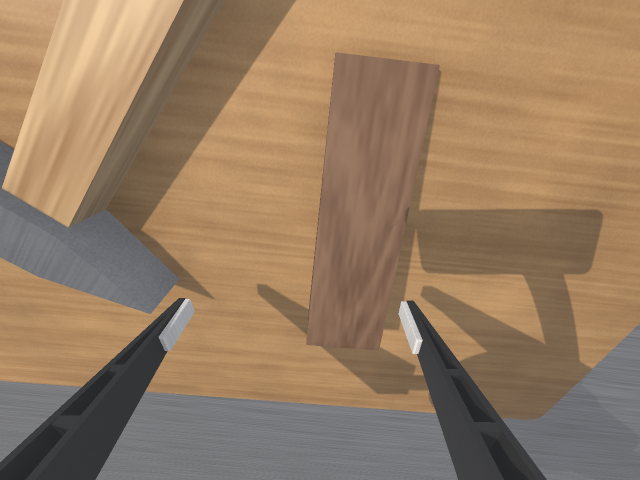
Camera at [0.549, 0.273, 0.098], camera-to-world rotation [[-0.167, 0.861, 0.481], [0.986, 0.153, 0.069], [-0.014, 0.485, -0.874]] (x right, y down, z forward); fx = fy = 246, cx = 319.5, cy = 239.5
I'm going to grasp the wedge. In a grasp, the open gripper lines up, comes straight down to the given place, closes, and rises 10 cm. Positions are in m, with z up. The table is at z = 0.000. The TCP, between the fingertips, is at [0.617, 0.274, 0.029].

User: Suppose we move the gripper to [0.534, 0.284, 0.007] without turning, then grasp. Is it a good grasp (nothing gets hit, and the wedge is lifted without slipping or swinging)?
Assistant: No
